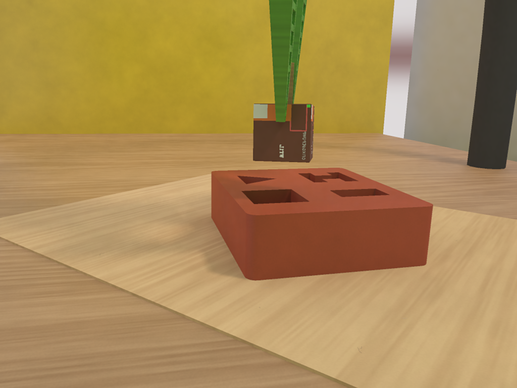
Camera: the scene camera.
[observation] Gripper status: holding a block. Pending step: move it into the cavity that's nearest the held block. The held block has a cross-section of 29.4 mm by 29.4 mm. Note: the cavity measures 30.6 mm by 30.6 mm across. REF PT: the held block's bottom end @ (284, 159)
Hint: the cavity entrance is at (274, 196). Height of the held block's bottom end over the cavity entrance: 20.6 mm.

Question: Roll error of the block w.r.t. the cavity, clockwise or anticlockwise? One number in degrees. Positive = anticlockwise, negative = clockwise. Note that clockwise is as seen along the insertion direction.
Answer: -25

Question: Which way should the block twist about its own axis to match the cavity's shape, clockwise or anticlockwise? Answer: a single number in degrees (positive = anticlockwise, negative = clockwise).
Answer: 25

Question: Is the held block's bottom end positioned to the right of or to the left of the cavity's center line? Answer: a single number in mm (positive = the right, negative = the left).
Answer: 5

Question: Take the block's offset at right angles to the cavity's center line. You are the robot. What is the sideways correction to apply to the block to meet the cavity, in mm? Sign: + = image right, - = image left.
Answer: -5 mm

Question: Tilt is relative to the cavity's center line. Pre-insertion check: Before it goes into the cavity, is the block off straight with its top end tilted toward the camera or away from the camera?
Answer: Its top end is tilted 4° away from the camera.

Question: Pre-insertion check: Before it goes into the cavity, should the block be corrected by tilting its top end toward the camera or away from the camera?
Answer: Its top end should be tilted 4° toward the camera.

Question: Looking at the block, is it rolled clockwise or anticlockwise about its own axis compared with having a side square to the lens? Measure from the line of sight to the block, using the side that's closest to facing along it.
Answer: clockwise
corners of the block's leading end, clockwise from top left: (252, 161), (261, 156), (312, 158), (309, 162)
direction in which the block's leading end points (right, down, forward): [-0.01, 0.99, 0.16]
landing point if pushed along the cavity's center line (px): (282, 196)
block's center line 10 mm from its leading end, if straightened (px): (284, 141)
